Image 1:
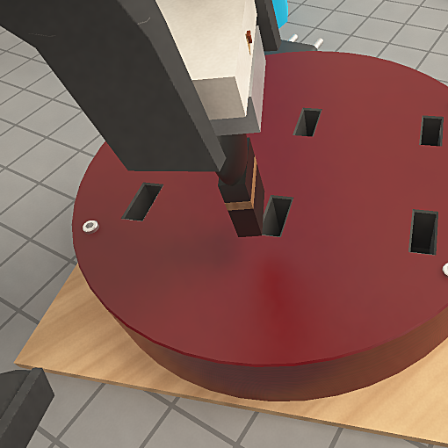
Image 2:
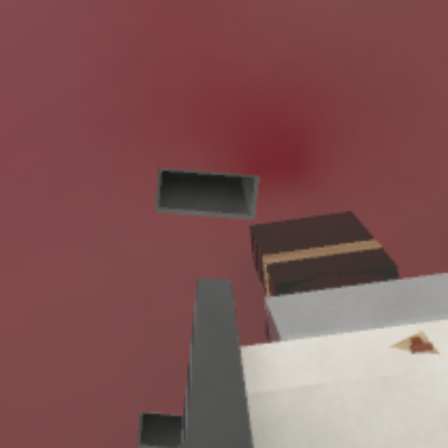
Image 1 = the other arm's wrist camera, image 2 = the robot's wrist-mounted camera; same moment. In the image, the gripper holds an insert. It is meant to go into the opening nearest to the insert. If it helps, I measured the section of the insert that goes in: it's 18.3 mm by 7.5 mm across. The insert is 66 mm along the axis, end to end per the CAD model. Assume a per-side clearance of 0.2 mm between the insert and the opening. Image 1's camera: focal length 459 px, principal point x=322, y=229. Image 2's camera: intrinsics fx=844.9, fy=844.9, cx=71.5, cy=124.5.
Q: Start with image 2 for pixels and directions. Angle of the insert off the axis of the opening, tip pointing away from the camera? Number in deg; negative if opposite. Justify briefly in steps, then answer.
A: If it were straight, the insert would be seen about 23° from end-on
It's seen about 24° from end-on
Its rear end leans 24 - 23 = 1° away from the camera, so its tip points toward the camera
So: -1

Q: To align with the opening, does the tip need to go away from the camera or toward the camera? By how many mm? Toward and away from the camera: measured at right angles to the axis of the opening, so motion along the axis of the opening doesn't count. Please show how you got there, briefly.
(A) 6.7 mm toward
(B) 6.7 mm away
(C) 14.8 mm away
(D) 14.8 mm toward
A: Image 2: tip at x=301, y=236, opening at x=206, y=194
Image 1: tip at x=252, y=214, opening at x=275, y=215
Let g be the gap along the axis, d the offset away from image 2's camera, and s the offset to the right in image 2
s ≈ 14.7 mm
In image 2 it looks 10.1 mm out along the axis: 0.31 g + 0.94 d - 0.13 s = 10.1
In image 1 it looks 1.7 mm out along the axis: 0.67 g + 0.04 d - 0.74 s = 1.7
Solving: g = 18.4 mm, d = 6.7 mm
So: A

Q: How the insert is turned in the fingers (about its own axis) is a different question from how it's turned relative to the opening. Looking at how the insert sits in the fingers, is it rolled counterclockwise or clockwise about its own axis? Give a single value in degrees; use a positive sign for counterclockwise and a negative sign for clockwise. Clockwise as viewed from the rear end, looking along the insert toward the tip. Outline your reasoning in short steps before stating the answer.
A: Across its tip, its midline runs from x=253, y=243 to x=350, y=229
Square in the fingers, that would run from x=253, y=233 to x=350, y=239
So it's rolled about 13° counterclockwise
So: +13

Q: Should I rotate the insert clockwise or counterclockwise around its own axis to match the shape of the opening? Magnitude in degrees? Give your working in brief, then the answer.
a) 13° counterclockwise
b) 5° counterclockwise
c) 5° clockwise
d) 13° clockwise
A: Across its tip, its midline runs from x=253, y=243 to x=350, y=229
Matched to the opening, that would run from x=253, y=233 to x=350, y=239
So it's rolled about 13° counterclockwise
So: d

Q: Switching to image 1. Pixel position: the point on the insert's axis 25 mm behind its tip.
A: x=234, y=161

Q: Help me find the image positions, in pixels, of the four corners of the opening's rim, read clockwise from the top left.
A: x=271, y=196, x=291, y=198, x=279, y=235, x=258, y=233

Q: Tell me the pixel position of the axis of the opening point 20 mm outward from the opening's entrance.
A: x=267, y=177

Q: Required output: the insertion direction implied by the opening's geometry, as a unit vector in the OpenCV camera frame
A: [0.07, 0.63, 0.77]

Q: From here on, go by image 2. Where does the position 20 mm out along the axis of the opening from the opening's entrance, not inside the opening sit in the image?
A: x=212, y=228

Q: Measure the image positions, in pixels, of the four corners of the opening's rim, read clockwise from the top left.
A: x=161, y=171, x=255, y=178, x=251, y=216, x=158, y=208

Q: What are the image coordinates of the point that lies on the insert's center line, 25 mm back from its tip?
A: x=338, y=297

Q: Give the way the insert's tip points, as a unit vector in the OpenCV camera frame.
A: [0.04, -0.24, 0.97]

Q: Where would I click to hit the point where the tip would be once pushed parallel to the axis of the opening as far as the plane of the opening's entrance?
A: x=286, y=203

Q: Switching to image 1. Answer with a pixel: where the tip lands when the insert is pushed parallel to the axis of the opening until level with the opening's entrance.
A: x=262, y=248
